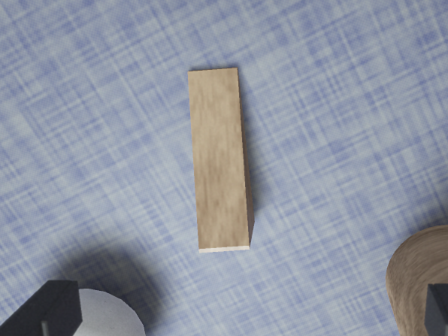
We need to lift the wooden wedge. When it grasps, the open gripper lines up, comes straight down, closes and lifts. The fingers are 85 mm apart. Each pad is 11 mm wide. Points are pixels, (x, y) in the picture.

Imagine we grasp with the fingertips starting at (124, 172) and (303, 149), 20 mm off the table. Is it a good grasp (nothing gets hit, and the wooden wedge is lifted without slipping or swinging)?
No
